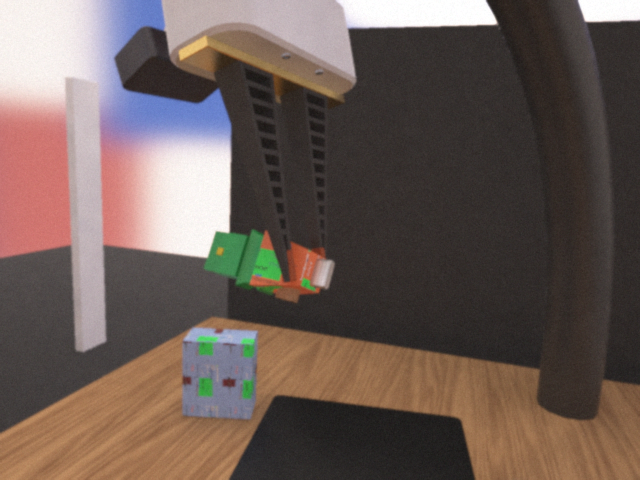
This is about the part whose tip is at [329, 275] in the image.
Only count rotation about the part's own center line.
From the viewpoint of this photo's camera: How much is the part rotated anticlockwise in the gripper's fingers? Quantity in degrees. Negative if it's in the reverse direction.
-19

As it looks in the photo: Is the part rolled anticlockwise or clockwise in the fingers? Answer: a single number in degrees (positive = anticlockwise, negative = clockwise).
-19
